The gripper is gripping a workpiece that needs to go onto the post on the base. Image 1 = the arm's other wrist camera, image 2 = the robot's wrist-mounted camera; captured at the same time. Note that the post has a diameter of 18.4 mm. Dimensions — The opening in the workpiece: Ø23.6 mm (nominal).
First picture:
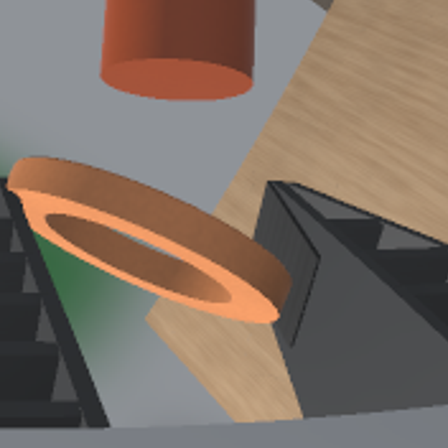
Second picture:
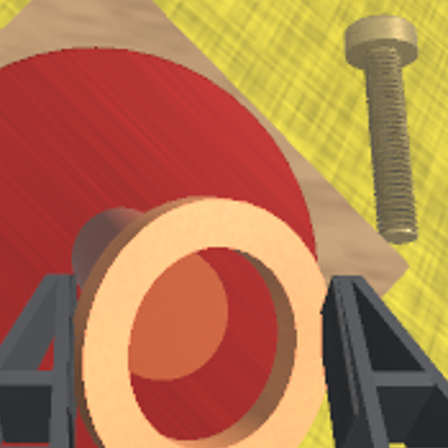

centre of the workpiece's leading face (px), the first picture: [152, 227]
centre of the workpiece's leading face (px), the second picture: [198, 340]
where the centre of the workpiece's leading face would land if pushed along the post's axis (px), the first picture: [164, 79]
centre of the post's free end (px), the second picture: [163, 312]
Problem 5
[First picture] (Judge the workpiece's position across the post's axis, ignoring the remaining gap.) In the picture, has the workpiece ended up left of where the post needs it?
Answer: Yes
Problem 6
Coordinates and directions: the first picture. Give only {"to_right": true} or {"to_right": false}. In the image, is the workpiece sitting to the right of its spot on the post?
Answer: {"to_right": false}
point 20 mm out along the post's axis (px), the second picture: [190, 345]
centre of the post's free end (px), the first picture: [176, 81]
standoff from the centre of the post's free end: 17.4 mm
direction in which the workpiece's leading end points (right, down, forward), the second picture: [-0.43, 0.09, 0.90]
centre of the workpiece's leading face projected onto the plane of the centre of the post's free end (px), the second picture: [173, 311]
